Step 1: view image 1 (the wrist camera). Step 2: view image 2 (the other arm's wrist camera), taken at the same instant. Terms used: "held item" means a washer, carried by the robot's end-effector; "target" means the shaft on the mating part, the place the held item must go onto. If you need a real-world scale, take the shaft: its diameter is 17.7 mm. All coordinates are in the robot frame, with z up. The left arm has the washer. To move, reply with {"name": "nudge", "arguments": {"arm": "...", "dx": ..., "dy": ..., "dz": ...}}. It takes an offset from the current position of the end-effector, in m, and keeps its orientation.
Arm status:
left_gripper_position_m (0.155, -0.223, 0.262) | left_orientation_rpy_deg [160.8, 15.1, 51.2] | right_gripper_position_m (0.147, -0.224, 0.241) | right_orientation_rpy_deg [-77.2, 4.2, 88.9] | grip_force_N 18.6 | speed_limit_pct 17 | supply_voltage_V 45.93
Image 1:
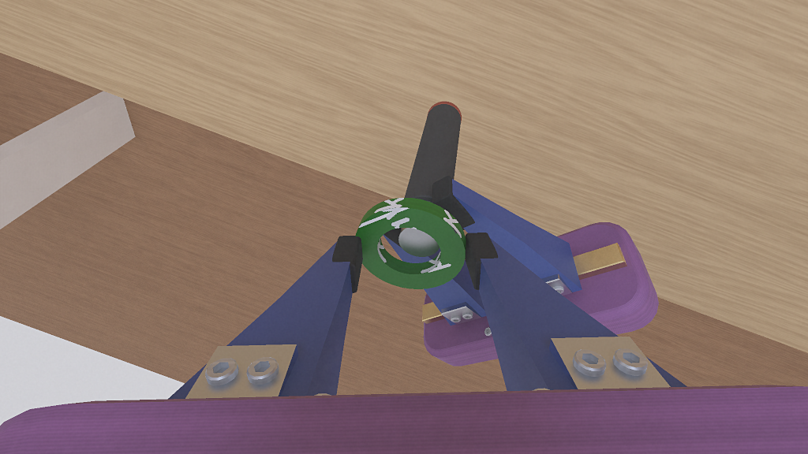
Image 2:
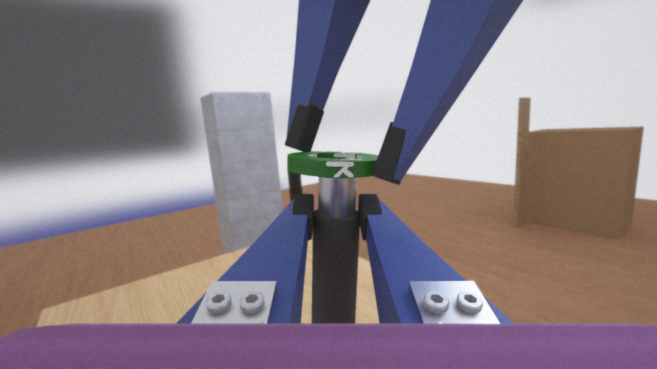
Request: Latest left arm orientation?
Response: [160.8, 15.1, 51.2]
